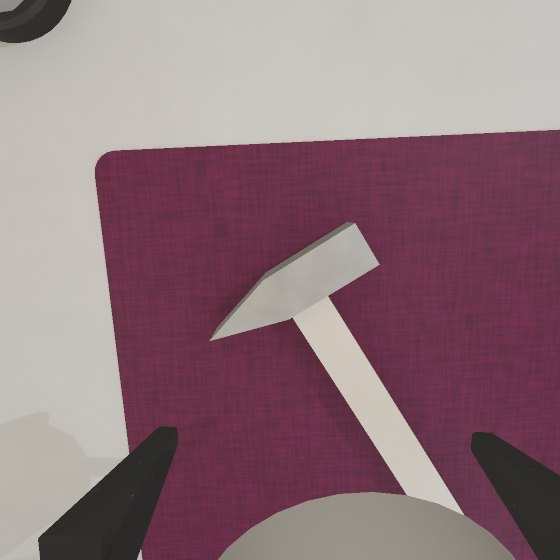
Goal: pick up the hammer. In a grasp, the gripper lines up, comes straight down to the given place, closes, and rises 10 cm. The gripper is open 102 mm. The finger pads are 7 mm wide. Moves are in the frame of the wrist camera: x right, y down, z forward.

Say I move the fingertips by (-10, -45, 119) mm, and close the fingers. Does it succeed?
No

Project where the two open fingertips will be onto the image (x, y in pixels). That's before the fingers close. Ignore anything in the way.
(211, 294) and (366, 297)

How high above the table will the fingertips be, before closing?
31 mm

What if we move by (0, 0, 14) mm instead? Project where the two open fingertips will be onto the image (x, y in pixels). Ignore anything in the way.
(187, 421) and (453, 425)

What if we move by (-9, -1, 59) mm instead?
(191, 384) and (393, 388)
